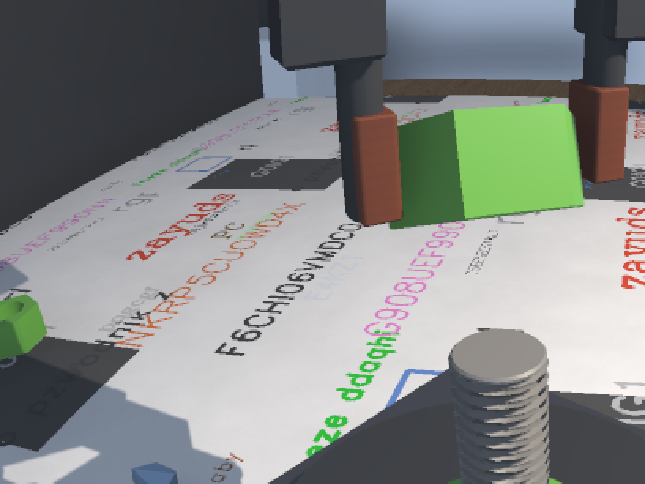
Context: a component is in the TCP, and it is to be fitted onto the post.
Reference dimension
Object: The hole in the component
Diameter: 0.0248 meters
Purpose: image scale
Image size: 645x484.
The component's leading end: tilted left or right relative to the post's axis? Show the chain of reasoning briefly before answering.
Leading end at [491, 217]
20 mm back along its center line: [481, 124]
If it were straight, that would be at [489, 125]
The difference has a component of 8.2 px left
At about 4.77 px/mm, that's 8.2 / 4.77 = 1.7 mm
Its tail end leans asin(1.7 / 20) = 5° that way, so its leading end points right
Answer: right

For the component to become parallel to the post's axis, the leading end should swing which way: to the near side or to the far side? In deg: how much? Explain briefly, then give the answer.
If it were straight, the component would be seen about 69° from end-on
It's seen about 90° from end-on
Its tail end leans 90 - 69 = 21° to the far side, so its leading end points to the near side
Answer: far side, 21 deg
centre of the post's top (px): [498, 352]
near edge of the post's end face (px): [499, 377]
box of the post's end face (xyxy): [452, 329, 544, 377]
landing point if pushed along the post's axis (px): [496, 350]
